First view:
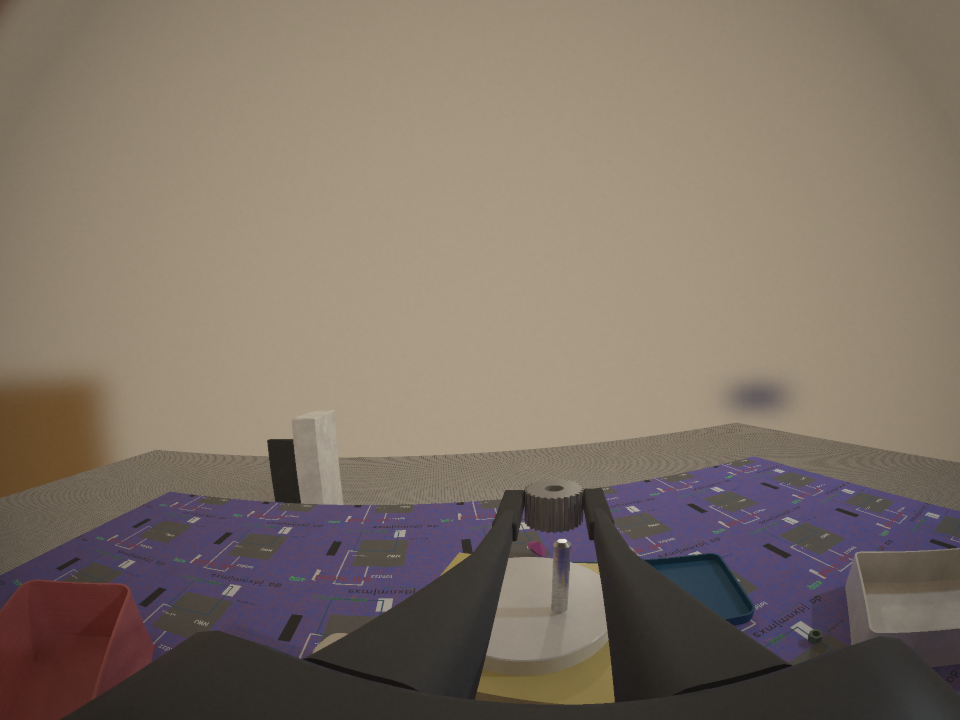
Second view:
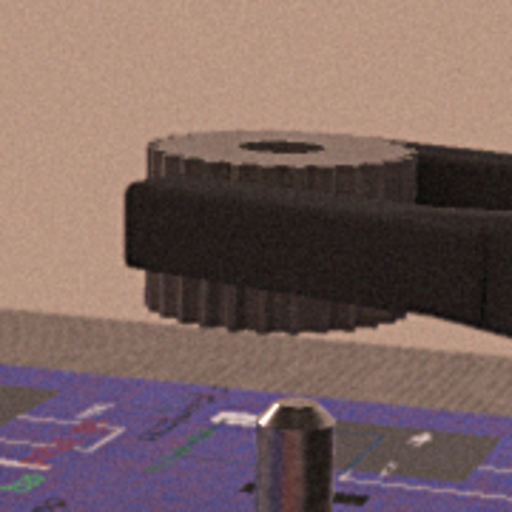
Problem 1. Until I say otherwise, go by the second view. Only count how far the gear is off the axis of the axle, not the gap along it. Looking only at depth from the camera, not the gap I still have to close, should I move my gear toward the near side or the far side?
Toward the far side.
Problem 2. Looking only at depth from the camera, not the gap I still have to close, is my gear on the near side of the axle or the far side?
It's on the near side.
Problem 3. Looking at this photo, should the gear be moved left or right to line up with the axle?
It should be moved right.
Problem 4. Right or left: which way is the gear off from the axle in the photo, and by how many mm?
Left, 1.9 mm
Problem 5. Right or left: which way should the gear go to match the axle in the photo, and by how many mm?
Right, 1.9 mm
